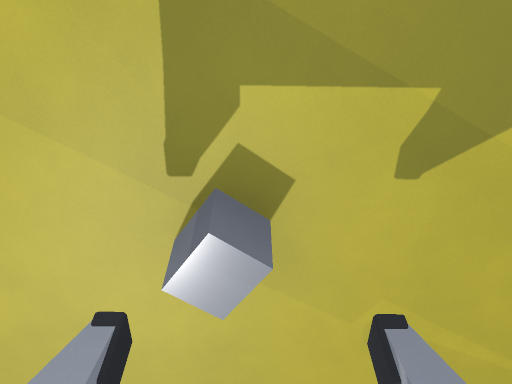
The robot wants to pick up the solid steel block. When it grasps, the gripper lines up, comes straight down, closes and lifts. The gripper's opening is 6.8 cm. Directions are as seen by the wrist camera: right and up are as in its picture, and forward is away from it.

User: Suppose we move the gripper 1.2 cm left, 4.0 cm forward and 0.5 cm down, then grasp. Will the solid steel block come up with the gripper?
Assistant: No

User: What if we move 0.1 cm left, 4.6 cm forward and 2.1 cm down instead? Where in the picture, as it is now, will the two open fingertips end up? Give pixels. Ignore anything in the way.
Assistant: [163, 342] and [337, 344]

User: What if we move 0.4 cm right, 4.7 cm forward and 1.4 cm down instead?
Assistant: [176, 326] and [348, 327]

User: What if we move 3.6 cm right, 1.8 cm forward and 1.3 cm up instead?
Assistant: [258, 269] and [466, 271]

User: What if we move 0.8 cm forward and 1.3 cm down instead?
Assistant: [137, 361] and [362, 362]

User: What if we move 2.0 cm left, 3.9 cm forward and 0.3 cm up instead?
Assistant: [106, 286] and [288, 288]
